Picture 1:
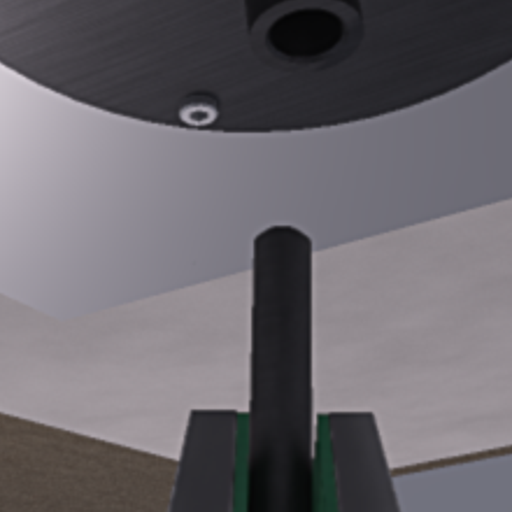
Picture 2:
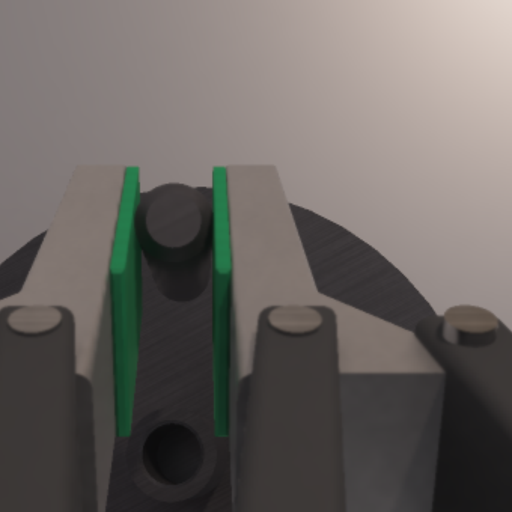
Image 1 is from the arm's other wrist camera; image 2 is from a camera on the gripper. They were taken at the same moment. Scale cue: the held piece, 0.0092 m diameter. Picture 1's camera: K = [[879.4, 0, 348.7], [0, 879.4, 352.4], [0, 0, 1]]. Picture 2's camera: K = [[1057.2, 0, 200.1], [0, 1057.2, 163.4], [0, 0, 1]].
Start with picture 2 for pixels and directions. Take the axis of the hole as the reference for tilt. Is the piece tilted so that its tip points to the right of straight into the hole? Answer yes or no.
no

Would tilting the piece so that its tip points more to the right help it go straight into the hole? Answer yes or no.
yes

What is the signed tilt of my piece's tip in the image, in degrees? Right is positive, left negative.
-7°

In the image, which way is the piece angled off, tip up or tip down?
Tip up

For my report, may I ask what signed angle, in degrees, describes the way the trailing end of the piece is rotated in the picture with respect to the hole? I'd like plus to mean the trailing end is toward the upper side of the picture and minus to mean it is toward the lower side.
-4°

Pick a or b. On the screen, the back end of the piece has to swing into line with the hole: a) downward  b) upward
b

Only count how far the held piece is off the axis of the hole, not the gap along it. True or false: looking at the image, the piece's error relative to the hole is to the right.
True

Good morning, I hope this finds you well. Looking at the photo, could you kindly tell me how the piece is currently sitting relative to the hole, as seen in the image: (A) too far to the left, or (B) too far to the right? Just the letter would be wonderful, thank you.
B

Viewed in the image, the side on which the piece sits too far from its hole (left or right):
Right

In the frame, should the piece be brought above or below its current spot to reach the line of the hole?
Below

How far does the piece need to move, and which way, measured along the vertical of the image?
27.8 mm toward the bottom
